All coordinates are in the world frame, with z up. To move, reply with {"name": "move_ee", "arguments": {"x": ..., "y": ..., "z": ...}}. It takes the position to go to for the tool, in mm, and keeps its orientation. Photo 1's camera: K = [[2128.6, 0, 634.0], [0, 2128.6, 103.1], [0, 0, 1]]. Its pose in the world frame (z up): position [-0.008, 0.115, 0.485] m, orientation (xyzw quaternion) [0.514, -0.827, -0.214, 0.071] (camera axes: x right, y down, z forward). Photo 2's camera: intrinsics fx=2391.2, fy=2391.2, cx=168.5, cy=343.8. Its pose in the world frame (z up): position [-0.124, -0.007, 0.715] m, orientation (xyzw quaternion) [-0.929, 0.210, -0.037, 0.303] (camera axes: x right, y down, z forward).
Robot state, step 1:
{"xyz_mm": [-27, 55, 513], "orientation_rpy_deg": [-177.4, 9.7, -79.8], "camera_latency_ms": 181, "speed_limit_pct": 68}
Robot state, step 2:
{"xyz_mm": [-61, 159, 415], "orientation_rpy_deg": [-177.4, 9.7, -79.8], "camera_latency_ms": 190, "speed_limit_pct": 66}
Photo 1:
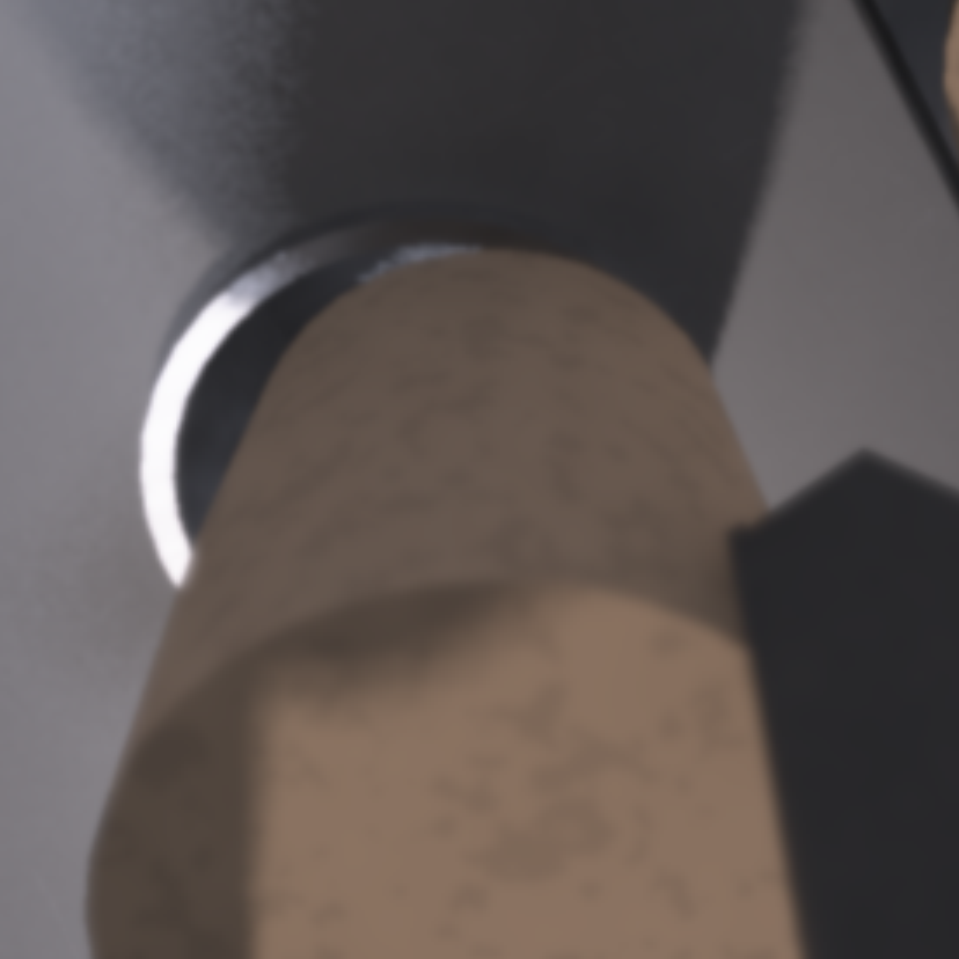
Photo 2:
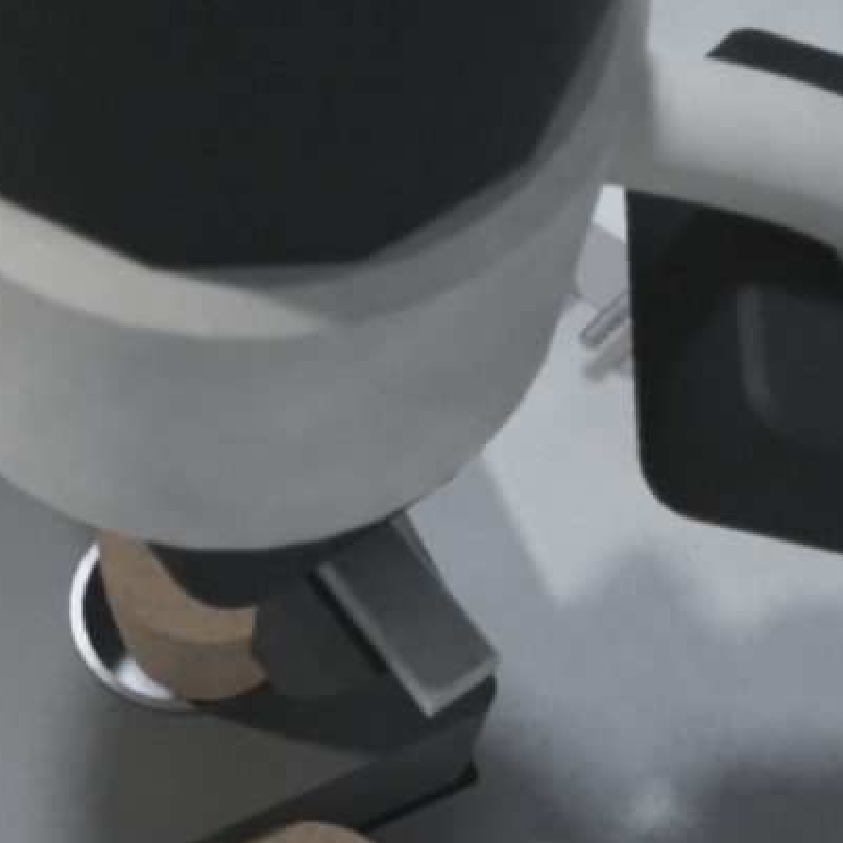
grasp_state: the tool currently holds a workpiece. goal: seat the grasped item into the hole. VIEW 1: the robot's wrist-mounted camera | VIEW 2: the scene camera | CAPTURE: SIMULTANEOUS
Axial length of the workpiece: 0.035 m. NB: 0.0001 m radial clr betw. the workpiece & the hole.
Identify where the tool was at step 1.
[-27, 55, 513]
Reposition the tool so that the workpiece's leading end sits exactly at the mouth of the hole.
{"name": "move_ee", "arguments": {"x": -63, "y": 165, "z": 410}}
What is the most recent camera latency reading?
190 ms
